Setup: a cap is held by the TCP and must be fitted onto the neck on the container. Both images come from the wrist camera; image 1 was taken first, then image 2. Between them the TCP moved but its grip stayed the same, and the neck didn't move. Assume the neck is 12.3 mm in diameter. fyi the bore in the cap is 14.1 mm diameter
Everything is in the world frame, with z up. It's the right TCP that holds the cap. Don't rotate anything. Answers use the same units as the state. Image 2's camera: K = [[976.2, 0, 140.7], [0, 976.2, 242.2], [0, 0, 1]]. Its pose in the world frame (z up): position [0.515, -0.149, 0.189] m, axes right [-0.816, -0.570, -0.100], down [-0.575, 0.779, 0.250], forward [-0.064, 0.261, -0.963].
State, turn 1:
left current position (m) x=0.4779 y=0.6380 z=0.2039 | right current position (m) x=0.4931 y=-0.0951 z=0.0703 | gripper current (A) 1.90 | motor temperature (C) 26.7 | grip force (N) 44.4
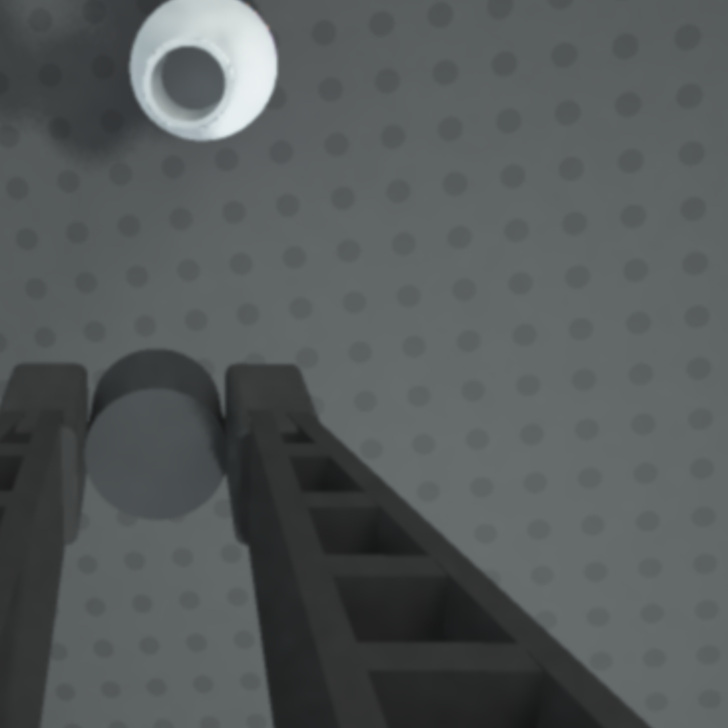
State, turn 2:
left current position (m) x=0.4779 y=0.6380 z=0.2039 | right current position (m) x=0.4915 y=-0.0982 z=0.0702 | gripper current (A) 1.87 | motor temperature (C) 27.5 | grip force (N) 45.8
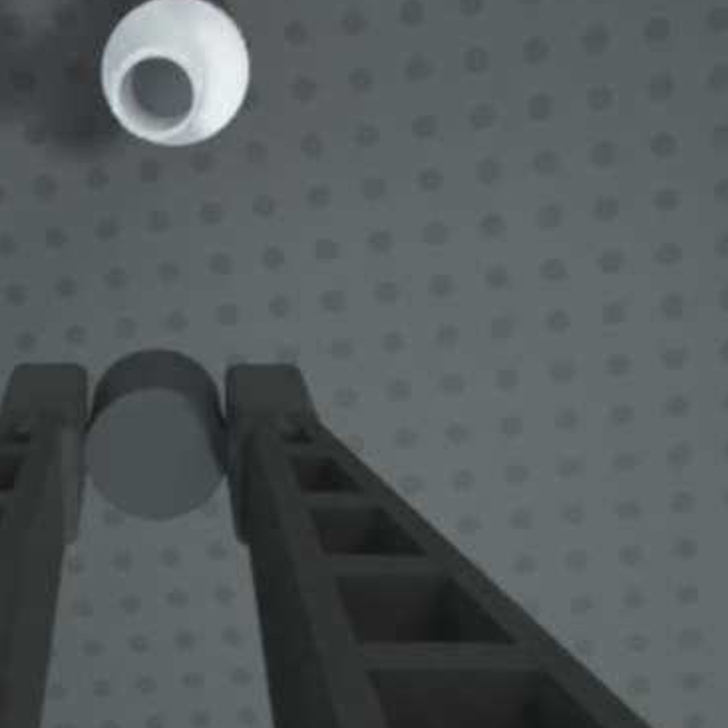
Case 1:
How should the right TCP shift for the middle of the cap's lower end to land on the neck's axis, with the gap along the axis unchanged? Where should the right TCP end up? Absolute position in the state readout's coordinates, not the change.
x=0.5166 y=-0.1331 z=0.0702

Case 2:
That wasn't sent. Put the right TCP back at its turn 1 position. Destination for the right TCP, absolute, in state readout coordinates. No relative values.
x=0.4931 y=-0.0951 z=0.0703
